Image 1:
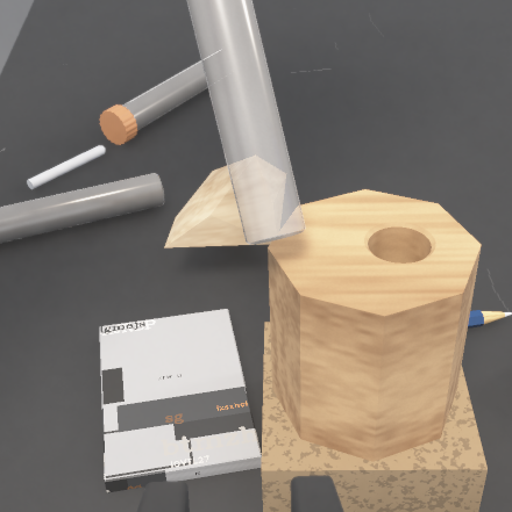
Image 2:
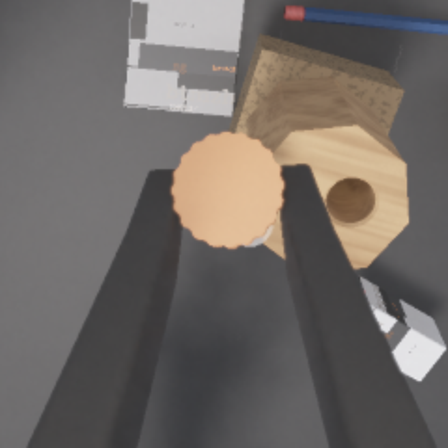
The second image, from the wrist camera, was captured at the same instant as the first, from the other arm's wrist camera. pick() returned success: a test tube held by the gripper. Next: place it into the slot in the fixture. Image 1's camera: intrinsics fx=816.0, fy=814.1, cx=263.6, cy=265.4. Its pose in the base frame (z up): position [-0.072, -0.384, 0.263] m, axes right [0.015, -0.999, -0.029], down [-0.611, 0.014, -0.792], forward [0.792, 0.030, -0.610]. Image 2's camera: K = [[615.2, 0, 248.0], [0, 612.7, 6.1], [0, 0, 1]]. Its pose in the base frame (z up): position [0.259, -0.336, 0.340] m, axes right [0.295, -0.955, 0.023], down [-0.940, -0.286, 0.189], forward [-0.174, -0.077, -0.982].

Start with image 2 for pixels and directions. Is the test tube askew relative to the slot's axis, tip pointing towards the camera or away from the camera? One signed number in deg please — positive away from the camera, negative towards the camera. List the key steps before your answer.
Tip at (249, 220)
50 mm back along its center line: (243, 211)
If it were straight, that would be at (253, 303)
The difference has a component of 76.7 px towards the camera
At about 2.8 px/mm, that's 76.7 / 2.8 = 27.4 mm
Its rear end leans asin(27.4 / 50) = 33° that way, so its tip points away from the camera
=> 33
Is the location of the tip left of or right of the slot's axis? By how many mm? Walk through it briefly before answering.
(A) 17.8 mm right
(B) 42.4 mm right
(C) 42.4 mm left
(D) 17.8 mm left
Tip at (249, 220), slot at (351, 201)
Gap along the axis ≈ 12.2 mm
Pushed straight in, it lands at (249, 205)
Its miss has a component of 100.8 px left
Scale that way ≈ 2.38 px/mm
Offset = 100.8 / 2.38 = 42.4 mm
=> C
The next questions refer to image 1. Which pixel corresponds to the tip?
(276, 237)
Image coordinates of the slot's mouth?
(399, 241)
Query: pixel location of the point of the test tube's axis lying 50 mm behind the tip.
(238, 80)
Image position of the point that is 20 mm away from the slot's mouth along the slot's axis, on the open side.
(404, 191)
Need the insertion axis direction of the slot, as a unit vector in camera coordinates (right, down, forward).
[0.03, 0.79, 0.61]
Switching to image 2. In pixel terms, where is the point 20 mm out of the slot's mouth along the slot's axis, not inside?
(361, 227)
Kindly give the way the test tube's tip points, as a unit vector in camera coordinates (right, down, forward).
[0.04, 0.38, 0.92]
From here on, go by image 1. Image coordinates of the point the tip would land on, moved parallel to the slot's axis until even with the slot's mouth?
(277, 268)
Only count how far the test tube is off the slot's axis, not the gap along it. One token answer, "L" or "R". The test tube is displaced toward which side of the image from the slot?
L
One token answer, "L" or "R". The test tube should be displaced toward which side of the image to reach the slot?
R
